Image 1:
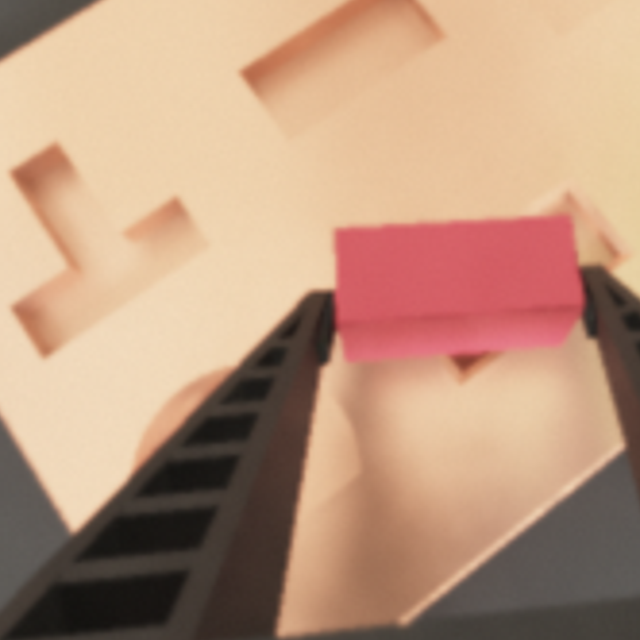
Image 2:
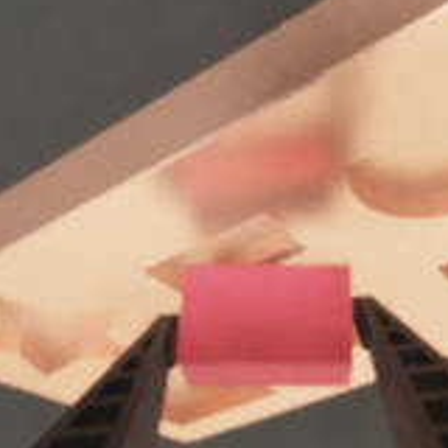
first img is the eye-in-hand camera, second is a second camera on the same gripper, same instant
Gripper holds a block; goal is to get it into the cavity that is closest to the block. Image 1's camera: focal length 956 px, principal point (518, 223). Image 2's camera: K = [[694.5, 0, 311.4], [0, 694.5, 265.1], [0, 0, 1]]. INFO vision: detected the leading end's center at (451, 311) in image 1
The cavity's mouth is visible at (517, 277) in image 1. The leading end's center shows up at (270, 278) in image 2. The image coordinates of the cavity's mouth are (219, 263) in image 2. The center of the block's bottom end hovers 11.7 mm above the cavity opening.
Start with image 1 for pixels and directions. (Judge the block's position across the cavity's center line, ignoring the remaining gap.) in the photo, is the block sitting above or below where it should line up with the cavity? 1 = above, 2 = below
2

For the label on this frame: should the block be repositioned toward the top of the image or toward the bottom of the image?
Top

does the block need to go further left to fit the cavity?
no

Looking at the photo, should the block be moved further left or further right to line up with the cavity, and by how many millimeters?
Further right, 13.3 mm

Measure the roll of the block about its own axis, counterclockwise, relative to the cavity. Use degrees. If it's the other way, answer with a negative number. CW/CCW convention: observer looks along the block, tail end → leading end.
-32

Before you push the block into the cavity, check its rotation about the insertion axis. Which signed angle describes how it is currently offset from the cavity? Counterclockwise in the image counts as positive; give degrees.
-32°

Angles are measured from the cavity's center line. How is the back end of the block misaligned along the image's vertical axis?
Tilted up

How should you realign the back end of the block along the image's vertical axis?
Tilt it down

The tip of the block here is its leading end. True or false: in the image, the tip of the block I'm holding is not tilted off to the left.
False
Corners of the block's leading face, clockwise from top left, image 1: (345, 278), (547, 265), (557, 343), (348, 359)
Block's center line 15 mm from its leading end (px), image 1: (455, 287)
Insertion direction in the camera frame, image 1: [-0.02, 0.28, 0.96]
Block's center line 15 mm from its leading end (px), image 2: (268, 331)
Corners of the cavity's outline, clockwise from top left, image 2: (140, 276), (262, 219), (300, 249), (183, 300)
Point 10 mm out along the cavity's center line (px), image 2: (220, 293)
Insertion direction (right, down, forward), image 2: [-0.10, -0.84, 0.53]
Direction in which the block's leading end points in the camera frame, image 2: [0.01, -0.89, 0.46]
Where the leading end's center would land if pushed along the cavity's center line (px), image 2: (267, 242)
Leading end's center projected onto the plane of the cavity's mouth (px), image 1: (454, 321)
